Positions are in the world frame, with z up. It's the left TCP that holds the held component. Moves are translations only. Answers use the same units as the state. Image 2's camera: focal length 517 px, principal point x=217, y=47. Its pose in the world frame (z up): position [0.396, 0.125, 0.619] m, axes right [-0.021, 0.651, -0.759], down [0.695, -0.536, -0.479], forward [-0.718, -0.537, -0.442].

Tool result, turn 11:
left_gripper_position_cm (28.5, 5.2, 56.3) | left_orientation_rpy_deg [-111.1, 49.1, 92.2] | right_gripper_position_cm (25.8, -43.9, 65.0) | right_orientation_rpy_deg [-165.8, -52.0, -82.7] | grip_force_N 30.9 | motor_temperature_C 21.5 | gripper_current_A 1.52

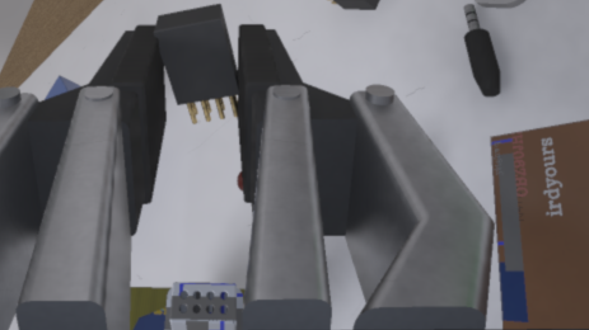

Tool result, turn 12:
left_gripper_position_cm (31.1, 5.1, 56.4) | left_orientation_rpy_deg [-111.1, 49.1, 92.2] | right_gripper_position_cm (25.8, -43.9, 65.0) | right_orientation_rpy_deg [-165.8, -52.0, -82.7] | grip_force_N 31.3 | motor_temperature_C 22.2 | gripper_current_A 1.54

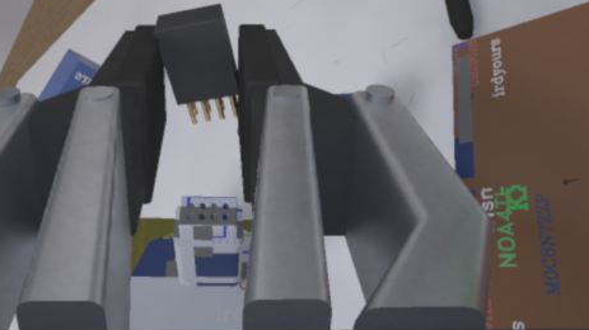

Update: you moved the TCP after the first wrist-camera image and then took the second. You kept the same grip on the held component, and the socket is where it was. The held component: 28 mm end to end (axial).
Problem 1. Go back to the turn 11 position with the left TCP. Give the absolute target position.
(28.5, 5.2, 56.3)
